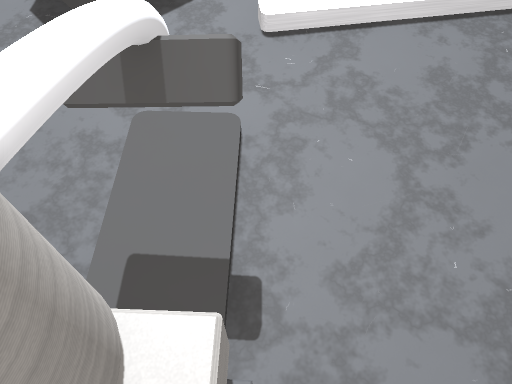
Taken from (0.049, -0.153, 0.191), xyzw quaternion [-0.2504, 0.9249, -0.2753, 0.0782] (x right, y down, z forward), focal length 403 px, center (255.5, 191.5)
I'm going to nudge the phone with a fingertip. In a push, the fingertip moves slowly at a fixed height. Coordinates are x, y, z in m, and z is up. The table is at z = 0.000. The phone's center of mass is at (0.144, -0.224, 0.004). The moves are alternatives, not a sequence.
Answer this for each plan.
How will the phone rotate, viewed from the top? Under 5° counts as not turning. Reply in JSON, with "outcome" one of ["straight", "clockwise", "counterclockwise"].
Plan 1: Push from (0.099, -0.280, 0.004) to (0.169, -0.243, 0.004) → {"outcome": "counterclockwise"}
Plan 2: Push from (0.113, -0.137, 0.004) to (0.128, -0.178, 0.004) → {"outcome": "straight"}
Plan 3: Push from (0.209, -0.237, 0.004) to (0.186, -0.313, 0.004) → {"outcome": "clockwise"}
